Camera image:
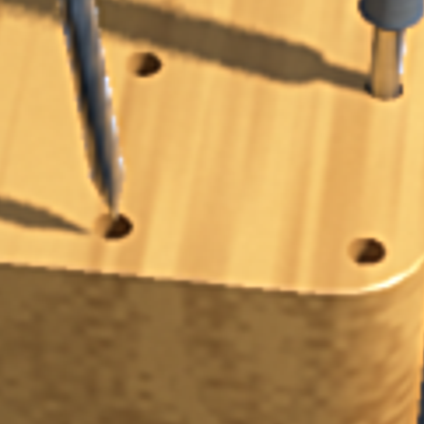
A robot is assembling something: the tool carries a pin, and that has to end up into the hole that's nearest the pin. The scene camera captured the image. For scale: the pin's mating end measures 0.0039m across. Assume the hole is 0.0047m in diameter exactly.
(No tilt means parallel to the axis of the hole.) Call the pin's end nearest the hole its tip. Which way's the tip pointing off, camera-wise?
Toward the camera.

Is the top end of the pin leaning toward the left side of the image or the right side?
Left side

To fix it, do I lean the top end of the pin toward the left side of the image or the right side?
Right side

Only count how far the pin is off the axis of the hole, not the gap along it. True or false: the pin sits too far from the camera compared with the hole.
False
